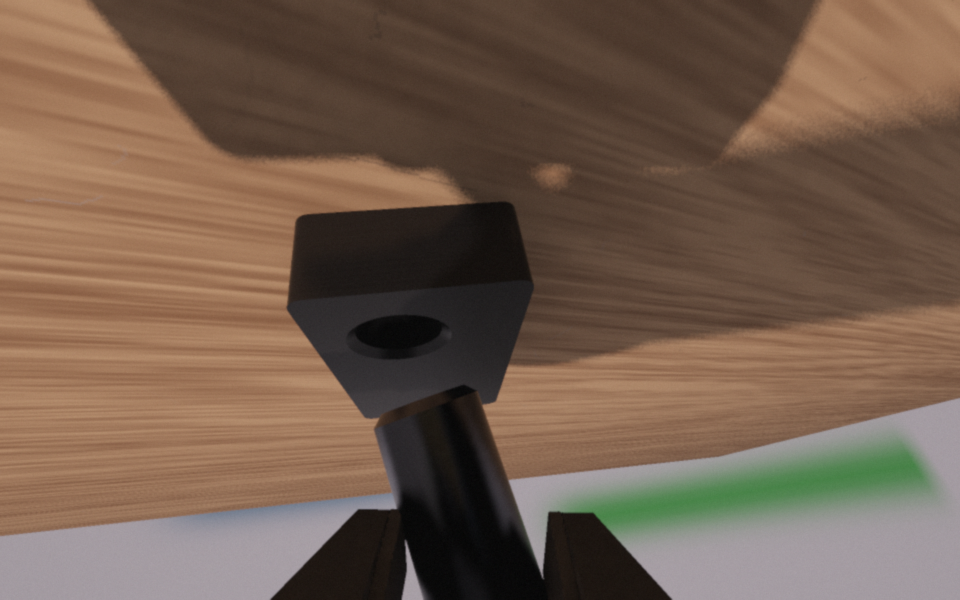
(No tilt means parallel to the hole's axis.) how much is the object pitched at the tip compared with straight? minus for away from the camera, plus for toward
+15°
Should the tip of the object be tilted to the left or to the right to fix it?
The tip should be tilted to the right.
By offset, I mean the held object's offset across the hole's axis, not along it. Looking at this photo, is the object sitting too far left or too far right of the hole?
It's sitting too far right.
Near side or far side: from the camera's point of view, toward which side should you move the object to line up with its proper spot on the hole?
Far side
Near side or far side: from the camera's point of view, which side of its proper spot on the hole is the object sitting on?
Near side
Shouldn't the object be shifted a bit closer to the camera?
No
